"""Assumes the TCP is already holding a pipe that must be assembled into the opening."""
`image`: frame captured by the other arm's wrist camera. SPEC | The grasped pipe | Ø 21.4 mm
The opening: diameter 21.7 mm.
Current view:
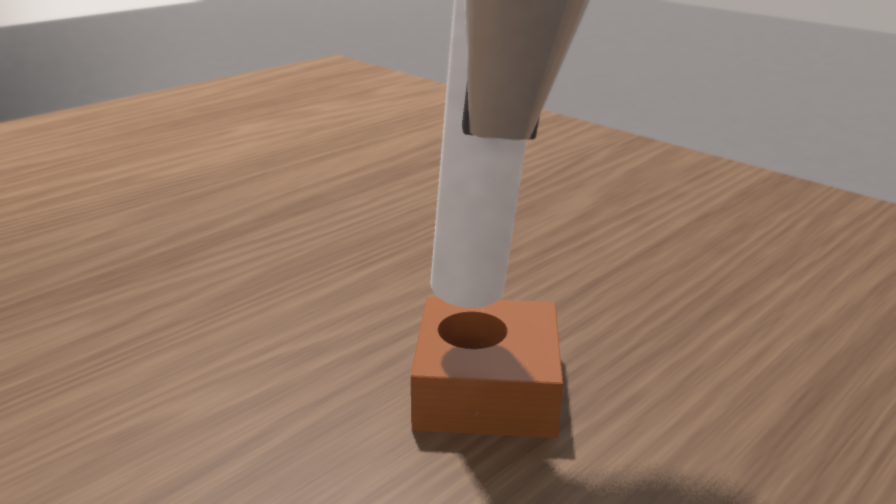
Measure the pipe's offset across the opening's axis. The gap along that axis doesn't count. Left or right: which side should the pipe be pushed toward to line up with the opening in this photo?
right

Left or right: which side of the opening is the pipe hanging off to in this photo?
left

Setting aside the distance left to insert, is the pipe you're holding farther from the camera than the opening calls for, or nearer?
Nearer

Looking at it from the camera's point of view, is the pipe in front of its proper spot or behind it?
front

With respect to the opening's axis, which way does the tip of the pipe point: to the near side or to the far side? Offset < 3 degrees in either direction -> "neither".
far side

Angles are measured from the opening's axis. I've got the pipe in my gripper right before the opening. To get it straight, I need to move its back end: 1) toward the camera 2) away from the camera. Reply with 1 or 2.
2
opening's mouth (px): (472,329)
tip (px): (467,284)
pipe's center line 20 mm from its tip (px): (474,226)
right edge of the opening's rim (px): (507,330)
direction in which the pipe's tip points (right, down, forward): [-0.08, 0.82, 0.56]
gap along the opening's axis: 20.2 mm
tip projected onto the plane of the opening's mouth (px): (466,343)
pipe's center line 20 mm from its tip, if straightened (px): (468,222)
